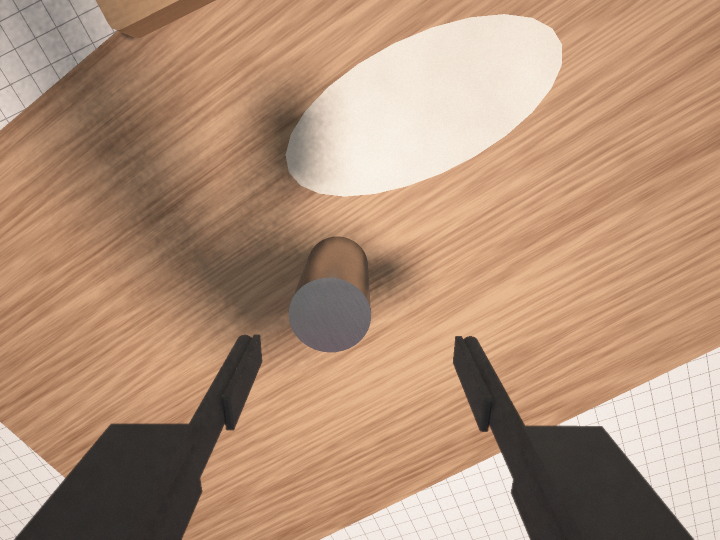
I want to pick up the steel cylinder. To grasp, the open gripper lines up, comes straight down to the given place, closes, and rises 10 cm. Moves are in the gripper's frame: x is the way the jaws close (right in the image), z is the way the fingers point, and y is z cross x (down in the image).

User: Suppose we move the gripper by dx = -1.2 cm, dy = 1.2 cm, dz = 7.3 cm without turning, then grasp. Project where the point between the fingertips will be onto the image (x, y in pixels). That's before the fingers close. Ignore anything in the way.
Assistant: [332, 291]

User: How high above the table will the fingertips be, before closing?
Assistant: 3.5 cm

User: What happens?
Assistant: It's held firmly, and lifts cleanly.

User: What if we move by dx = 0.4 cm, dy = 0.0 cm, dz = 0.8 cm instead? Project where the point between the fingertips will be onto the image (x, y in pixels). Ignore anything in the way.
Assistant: [369, 334]

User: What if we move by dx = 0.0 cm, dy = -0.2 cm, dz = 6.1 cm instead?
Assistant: [358, 270]

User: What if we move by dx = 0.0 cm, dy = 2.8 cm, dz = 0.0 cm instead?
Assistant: [357, 427]

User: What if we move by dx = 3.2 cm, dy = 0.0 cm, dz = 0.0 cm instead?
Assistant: [470, 349]

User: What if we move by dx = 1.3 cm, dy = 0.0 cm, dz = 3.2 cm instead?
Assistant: [392, 302]

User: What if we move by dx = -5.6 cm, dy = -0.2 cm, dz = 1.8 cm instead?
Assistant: [186, 312]

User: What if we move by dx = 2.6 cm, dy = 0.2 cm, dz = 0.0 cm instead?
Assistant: [448, 354]
